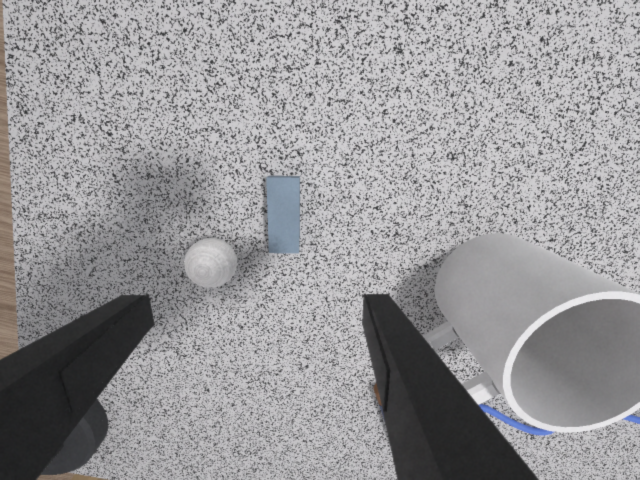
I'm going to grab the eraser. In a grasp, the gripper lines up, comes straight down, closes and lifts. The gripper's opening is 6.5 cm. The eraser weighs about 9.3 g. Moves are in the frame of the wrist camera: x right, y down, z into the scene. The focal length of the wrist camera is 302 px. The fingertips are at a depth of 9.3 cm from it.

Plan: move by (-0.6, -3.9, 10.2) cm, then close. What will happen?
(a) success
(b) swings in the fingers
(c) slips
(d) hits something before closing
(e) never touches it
e
